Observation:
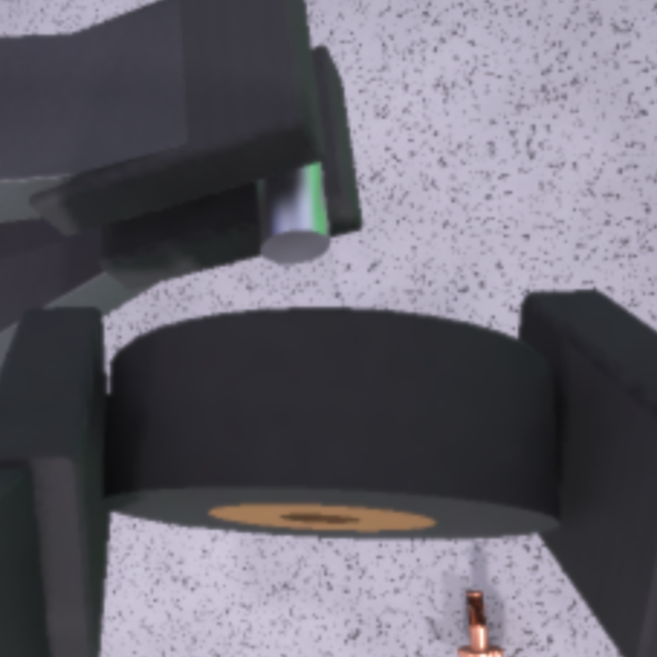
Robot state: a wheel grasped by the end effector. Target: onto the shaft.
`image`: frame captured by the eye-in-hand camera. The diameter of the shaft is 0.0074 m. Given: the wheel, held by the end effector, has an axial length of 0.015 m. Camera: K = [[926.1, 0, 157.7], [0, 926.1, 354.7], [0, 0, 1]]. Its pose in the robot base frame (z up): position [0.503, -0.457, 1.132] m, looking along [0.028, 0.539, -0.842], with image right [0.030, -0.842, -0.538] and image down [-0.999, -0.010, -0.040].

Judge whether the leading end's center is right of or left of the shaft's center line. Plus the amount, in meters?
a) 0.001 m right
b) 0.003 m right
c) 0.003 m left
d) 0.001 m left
a
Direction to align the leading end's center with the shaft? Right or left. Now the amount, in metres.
0.001 m left
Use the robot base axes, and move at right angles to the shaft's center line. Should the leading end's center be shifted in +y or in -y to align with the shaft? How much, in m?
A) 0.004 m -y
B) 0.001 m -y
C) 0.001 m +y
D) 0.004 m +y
C
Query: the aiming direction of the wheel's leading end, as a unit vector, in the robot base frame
[0.97, 0.10, -0.22]
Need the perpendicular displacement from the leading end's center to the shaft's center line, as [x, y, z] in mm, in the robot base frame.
[-0.1, 1.3, 0.7]
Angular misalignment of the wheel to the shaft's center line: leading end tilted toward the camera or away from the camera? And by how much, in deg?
6.6° toward
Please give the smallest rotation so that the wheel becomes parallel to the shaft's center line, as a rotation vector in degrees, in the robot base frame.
[1, 4, 8]
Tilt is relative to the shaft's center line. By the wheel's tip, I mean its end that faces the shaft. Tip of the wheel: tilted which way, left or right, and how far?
6.5° to the right
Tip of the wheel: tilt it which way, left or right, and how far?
6.5° to the left
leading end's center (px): [322, 372]
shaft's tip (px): [295, 247]
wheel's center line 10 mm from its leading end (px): [320, 471]
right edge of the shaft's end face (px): [330, 243]
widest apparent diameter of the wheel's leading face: 439 px
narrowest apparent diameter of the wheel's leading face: 113 px
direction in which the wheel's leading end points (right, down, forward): [0.06, -0.96, 0.27]
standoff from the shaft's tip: 0.014 m
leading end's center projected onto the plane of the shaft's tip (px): [309, 246]
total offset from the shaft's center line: 0.001 m
